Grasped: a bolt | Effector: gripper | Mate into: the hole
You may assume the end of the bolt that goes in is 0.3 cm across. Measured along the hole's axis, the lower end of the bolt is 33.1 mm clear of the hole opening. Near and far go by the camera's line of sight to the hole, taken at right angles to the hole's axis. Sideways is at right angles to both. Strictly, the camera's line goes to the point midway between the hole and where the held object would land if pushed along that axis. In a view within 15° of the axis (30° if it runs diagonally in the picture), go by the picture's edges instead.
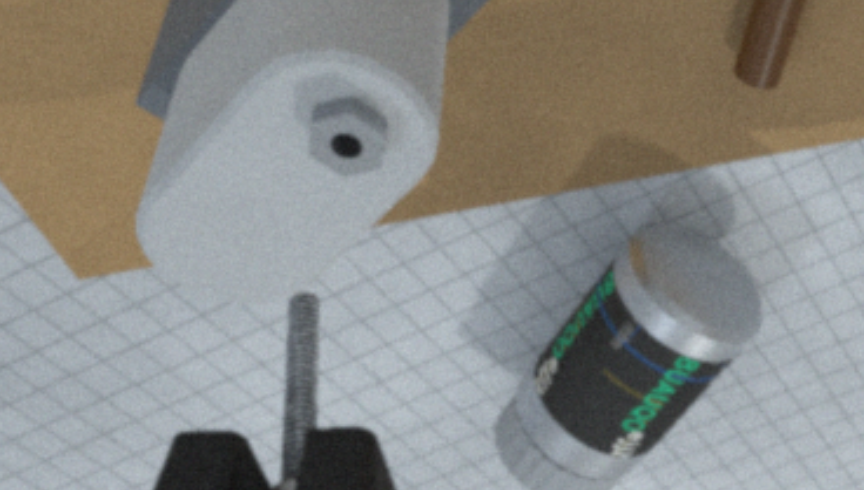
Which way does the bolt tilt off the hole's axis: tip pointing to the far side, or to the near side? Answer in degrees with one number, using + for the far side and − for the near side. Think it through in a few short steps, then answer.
If it were straight, the bolt would be seen about 45° from end-on
It's seen about 47° from end-on
Its tail end leans 47 - 45 = 2° to the far side, so its tip points to the near side
=> -2

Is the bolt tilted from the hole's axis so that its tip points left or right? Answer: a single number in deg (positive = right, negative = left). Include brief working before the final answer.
Tip at [304, 300]
10 mm back along its center line: [302, 379]
If it were straight, that would be at [292, 375]
The difference has a component of 10.2 px right
At about 11.74 px/mm, that's 10.2 / 11.74 = 0.9 mm
Its tail end leans asin(0.9 / 10) = 5° that way, so its tip points left
=> -5

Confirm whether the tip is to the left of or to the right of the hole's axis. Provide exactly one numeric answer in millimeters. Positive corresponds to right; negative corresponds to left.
-1.6

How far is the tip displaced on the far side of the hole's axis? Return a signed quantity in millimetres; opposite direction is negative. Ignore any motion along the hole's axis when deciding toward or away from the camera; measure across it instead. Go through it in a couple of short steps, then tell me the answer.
Tip at [304, 300], hole at [346, 146]
Gap along the axis ≈ 33.1 mm
Pushed straight in, it lands at [338, 99]
Its miss has a component of 44.0 px to the near side
Scale that way ≈ 6.99 px/mm
Offset = 44.0 / 6.99 = 6.3 mm
=> -6.3
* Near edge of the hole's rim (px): [348, 134]
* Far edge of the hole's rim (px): [344, 158]
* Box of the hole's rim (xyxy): [330, 133, 363, 158]
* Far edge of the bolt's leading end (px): [303, 310]
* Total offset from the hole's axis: 6.5 mm
